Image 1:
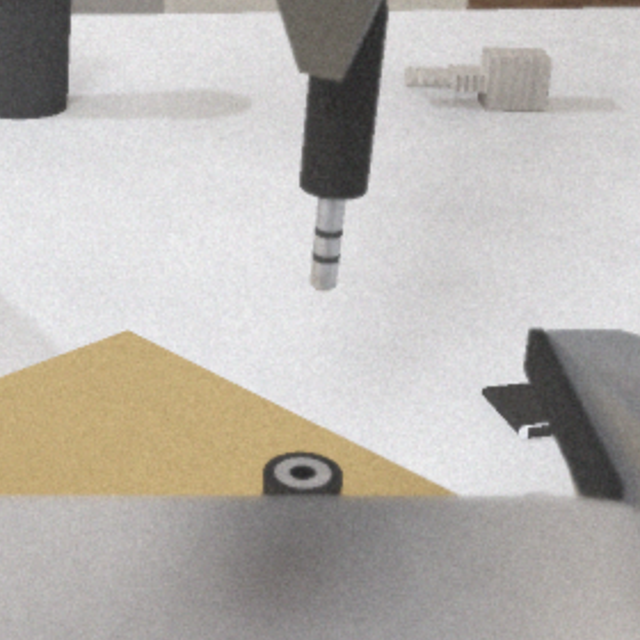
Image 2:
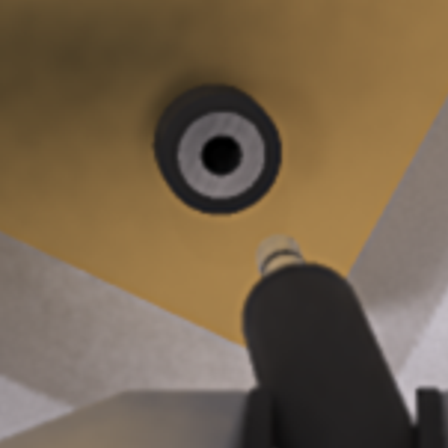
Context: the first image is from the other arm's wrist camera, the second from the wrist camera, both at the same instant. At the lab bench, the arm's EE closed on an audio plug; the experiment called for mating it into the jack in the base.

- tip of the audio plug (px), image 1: (322, 287)
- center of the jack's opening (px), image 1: (302, 472)
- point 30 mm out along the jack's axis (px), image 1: (311, 274)
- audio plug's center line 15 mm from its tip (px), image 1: (334, 179)
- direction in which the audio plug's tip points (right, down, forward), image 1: [-0.05, 0.87, 0.50]
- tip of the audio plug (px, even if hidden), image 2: (277, 254)
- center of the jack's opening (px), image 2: (221, 155)
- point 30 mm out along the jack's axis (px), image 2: (281, 240)
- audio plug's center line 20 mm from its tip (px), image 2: (312, 350)
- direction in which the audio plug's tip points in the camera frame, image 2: [-0.15, -0.39, 0.91]
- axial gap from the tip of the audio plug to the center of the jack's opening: 28 mm
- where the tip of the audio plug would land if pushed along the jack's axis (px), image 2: (221, 171)
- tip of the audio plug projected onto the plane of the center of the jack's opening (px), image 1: (313, 474)

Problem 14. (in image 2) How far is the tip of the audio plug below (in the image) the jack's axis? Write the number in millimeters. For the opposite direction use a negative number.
2

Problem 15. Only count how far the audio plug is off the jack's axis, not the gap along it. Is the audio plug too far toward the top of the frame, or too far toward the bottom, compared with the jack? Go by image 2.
Too far toward the bottom

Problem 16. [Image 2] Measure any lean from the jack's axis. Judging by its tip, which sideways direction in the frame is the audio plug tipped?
Right

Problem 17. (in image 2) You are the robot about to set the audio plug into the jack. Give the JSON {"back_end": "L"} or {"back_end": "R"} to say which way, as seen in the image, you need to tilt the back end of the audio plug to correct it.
{"back_end": "R"}

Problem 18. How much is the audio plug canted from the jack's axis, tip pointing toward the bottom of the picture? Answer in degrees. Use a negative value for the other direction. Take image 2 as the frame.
-3

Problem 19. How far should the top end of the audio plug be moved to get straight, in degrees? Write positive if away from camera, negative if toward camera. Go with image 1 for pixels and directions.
+4°

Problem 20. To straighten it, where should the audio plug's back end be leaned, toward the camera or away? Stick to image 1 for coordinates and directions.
It should be leaned away from the camera.
